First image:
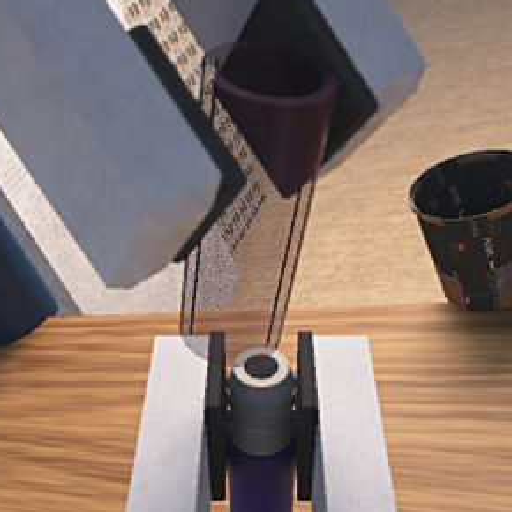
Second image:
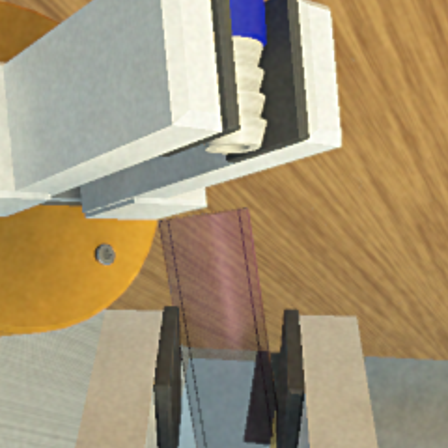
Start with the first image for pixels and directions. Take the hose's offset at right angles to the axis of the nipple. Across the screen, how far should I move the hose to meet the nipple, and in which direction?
4.3 mm to the right

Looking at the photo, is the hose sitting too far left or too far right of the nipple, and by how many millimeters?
Too far left, 4.3 mm

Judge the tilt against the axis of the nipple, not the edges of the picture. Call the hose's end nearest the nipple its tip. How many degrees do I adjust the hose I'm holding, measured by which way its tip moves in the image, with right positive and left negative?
8°

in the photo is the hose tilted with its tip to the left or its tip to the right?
left

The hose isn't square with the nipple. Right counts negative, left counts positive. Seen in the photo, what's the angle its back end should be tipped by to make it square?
8°

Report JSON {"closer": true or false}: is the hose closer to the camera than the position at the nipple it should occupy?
{"closer": true}
